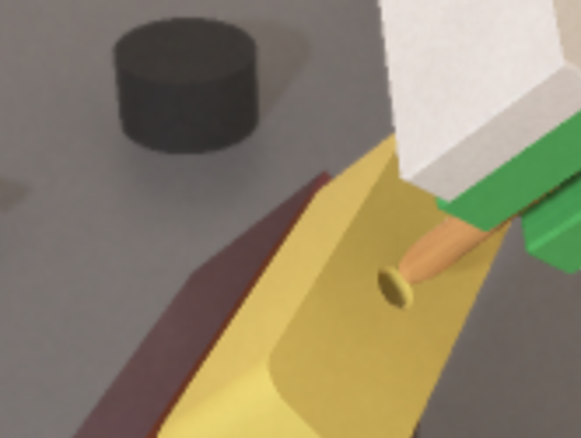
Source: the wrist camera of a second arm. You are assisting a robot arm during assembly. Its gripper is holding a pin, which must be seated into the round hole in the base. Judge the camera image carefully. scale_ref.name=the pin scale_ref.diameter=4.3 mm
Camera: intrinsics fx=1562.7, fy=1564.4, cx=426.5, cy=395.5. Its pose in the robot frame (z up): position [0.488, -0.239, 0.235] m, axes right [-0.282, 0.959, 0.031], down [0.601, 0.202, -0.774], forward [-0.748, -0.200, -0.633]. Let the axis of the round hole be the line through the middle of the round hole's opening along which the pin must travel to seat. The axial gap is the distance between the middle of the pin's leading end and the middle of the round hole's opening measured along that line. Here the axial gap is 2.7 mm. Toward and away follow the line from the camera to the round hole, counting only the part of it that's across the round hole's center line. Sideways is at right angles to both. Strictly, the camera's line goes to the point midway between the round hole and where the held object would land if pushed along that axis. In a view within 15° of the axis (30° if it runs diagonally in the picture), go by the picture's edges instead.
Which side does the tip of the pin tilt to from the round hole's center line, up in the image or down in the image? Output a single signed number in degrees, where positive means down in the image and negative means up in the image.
2

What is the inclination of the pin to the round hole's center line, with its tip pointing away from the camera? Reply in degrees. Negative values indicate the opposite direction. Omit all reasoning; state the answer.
5

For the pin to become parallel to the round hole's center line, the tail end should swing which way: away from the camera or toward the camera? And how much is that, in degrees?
Away, 5 degrees

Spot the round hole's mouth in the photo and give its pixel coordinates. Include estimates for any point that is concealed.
x=395, y=288

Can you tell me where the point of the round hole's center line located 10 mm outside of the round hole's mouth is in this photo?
x=458, y=245

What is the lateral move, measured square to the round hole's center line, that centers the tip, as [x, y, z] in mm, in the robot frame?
[0.1, 0.4, -0.4]

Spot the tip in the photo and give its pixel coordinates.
x=408, y=272

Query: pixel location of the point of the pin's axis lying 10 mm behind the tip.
x=466, y=228

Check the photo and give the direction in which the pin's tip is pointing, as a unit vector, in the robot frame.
[-0.07, -0.65, -0.76]

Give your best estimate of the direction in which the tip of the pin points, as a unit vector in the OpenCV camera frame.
[-0.63, 0.41, 0.66]
